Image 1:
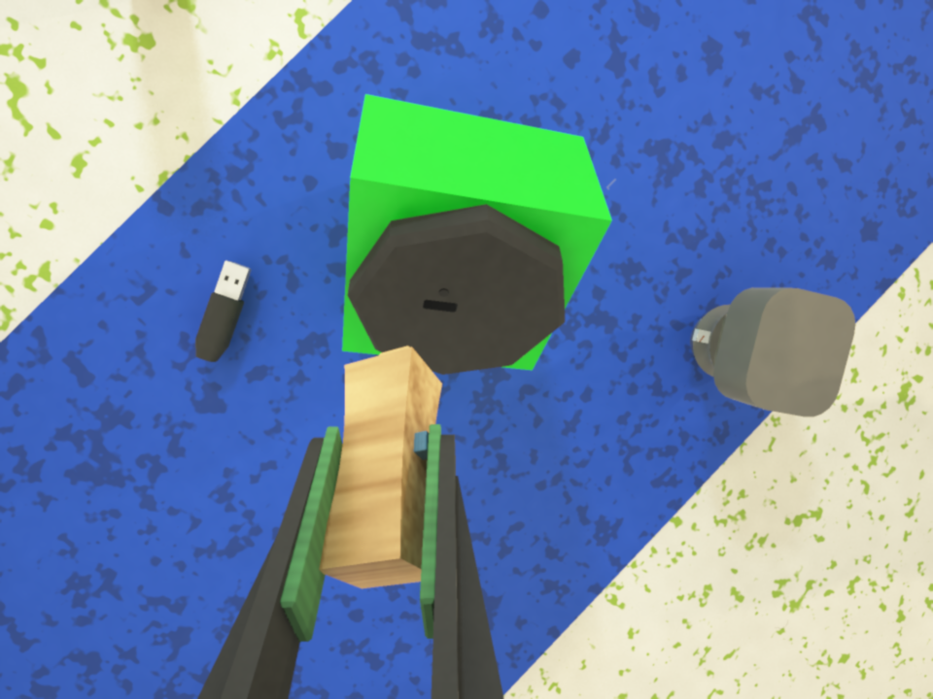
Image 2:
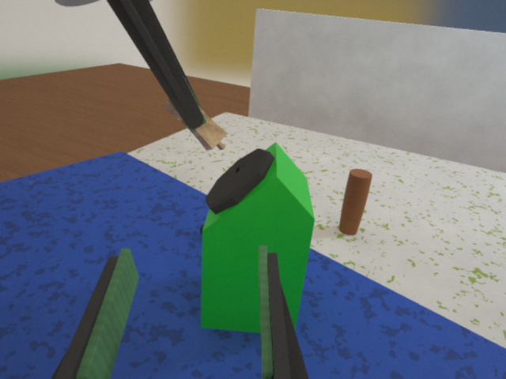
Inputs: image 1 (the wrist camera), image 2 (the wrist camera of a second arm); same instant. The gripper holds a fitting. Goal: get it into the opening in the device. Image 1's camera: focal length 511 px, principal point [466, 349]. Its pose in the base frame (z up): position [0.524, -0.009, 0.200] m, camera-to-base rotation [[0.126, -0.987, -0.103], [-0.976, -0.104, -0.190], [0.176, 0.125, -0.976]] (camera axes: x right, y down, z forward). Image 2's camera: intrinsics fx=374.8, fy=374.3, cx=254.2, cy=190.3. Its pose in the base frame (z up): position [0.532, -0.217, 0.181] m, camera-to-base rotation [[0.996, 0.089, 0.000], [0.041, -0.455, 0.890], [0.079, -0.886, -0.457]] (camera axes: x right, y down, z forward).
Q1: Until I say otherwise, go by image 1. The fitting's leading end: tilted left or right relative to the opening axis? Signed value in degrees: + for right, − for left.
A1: 1

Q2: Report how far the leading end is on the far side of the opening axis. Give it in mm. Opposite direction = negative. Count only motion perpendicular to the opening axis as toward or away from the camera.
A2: 0

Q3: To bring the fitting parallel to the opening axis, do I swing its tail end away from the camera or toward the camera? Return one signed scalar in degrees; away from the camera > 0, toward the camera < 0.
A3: -2

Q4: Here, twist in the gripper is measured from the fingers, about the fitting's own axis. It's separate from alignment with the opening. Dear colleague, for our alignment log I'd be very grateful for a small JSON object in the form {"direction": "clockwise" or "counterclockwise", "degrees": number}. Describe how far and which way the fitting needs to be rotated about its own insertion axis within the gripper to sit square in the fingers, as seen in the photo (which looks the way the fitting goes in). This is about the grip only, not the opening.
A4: {"direction": "clockwise", "degrees": 21}

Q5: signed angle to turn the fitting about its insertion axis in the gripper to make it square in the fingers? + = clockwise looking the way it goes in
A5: +21°

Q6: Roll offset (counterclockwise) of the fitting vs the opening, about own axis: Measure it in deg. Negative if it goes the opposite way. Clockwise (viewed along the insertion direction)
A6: 34

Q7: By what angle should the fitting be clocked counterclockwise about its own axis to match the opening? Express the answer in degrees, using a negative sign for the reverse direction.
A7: -34
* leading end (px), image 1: [396, 352]
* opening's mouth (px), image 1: [440, 306]
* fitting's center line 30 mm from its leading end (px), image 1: [384, 506]
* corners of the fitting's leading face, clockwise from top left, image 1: [378, 353], [409, 345], [414, 351], [384, 359]
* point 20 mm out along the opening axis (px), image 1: [440, 384]
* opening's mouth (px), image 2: [237, 169]
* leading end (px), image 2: [223, 148]
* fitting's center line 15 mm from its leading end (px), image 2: [204, 129]
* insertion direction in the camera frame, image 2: [0.64, 0.69, 0.32]
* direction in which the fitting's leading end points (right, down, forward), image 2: [0.67, 0.68, 0.31]
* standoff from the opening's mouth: 13 mm
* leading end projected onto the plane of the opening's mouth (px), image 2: [237, 164]
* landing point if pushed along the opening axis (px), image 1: [399, 303]

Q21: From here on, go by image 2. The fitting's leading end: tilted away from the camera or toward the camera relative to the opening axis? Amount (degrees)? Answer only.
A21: toward, 1 degree
